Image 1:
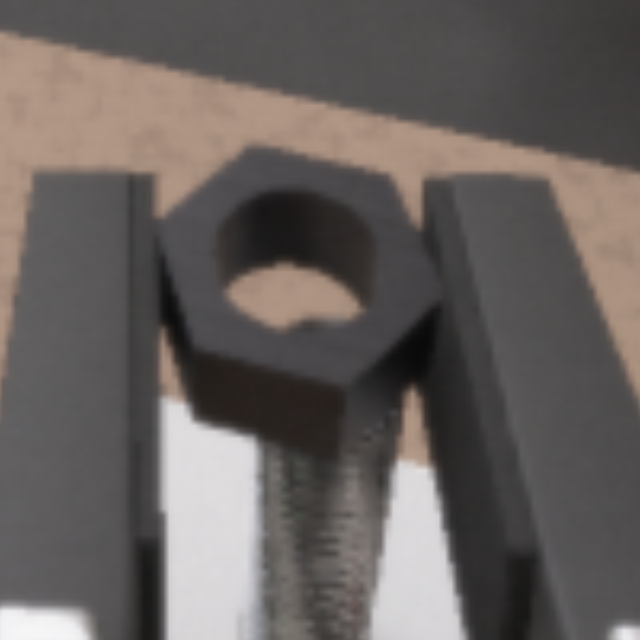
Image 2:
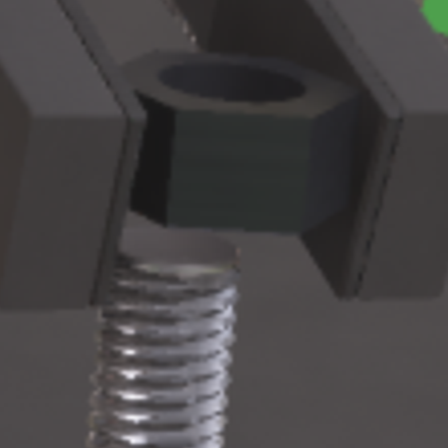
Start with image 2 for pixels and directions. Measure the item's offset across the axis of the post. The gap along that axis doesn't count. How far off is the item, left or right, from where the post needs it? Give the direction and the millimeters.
4 mm right
